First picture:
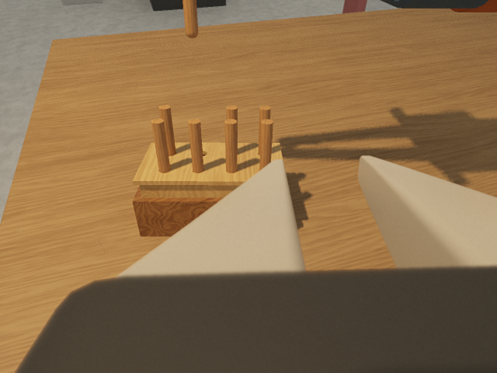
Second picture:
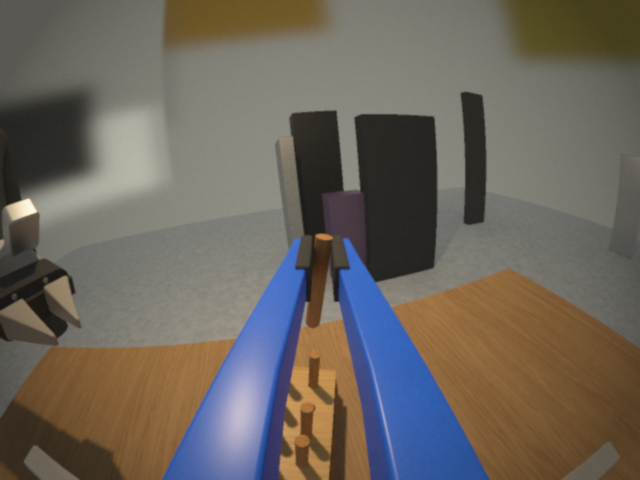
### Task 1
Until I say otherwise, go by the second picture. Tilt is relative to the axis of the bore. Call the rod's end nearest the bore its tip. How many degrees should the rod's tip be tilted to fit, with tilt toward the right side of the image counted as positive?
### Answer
3.9°
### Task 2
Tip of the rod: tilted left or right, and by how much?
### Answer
Left by 3.9°
